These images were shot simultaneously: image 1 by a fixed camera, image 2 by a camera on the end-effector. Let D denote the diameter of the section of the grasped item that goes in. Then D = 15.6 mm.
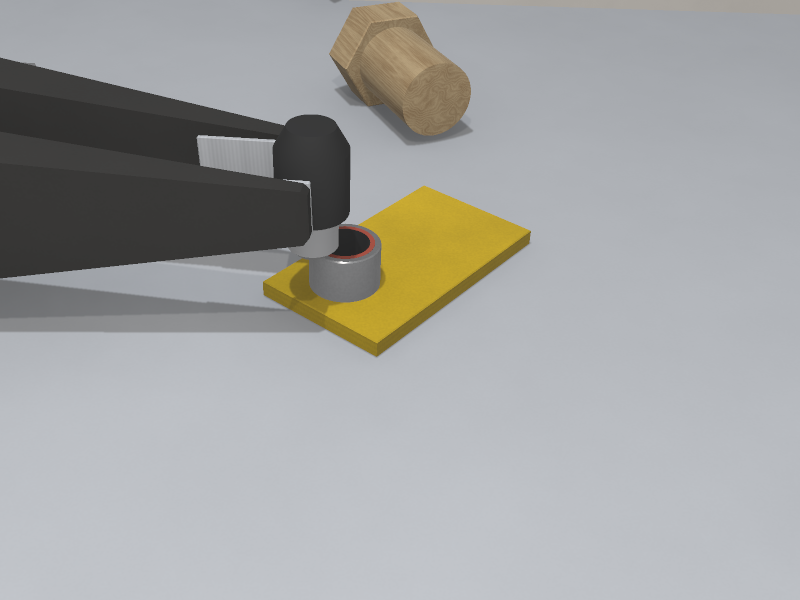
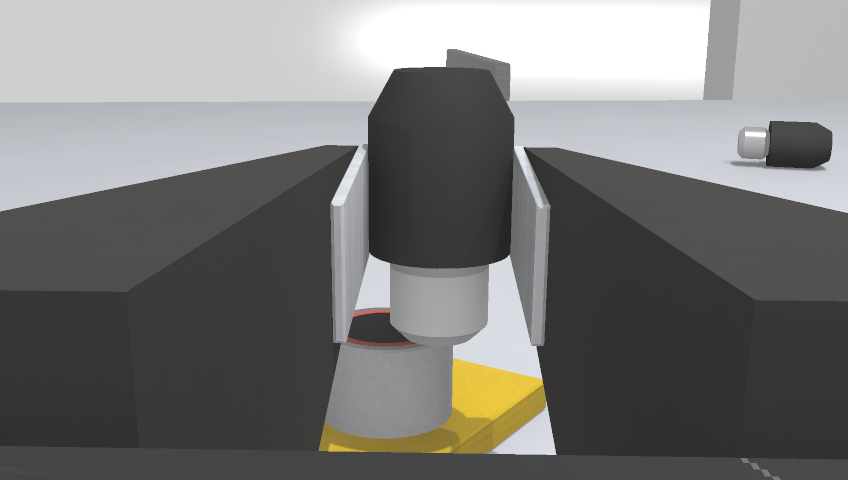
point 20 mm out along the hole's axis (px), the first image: (345, 186)

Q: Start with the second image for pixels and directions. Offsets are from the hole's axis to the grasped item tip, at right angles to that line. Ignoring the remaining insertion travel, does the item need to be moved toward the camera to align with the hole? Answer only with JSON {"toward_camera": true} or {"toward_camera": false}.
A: {"toward_camera": false}

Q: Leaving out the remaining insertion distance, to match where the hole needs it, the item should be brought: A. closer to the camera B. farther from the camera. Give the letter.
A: B
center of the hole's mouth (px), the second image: (385, 327)
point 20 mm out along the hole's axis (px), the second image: (385, 211)
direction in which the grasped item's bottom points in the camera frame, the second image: [-0.01, 0.97, 0.24]
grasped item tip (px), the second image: (438, 334)
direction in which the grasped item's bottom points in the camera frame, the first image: [-0.04, 0.81, 0.59]
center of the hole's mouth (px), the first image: (345, 242)
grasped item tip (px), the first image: (313, 250)
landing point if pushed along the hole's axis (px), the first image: (313, 255)
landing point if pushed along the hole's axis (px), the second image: (438, 345)
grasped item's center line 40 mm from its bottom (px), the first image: (311, 131)

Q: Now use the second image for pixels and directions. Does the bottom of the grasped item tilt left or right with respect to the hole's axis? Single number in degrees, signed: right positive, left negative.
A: 0

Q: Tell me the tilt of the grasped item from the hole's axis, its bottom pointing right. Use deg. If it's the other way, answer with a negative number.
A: 0
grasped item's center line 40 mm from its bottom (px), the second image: (441, 81)
